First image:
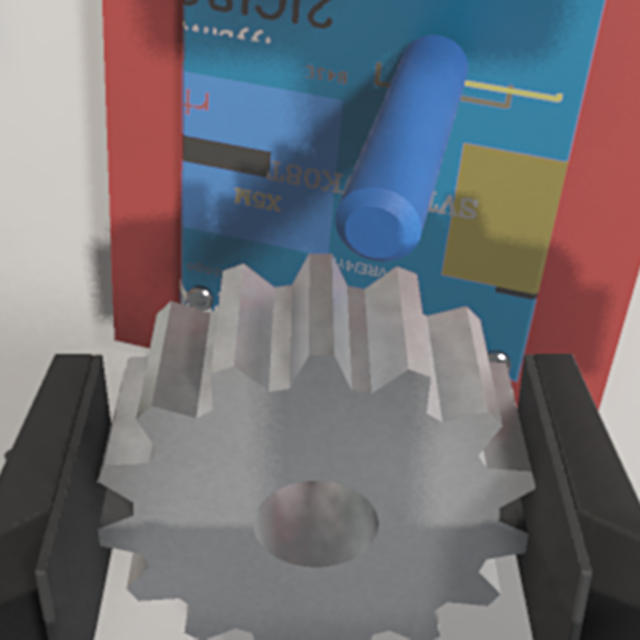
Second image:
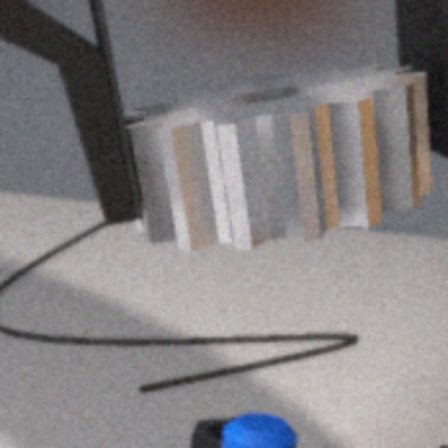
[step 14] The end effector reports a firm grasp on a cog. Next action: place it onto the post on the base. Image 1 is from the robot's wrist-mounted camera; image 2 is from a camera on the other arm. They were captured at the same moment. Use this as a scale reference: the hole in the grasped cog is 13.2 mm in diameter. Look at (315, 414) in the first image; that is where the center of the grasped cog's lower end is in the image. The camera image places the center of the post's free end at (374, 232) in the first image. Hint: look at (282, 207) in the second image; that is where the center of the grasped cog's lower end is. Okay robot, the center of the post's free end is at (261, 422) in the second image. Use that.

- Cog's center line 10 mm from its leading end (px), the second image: (274, 140)
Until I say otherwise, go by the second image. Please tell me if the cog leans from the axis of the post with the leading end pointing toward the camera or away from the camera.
Away
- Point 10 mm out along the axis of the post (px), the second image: (268, 366)
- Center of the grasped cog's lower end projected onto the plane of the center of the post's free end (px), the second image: (259, 416)
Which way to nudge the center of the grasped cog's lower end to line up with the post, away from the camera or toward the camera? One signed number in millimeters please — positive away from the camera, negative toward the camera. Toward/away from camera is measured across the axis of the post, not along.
-2.8
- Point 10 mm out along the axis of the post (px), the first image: (360, 272)
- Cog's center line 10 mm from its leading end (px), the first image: (315, 478)
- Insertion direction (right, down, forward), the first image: [0.24, -0.49, 0.84]
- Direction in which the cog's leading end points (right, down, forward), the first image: [0.00, -0.50, 0.86]
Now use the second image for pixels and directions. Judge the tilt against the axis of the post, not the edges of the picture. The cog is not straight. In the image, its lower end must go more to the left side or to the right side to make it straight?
left
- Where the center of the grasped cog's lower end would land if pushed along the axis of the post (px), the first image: (373, 249)
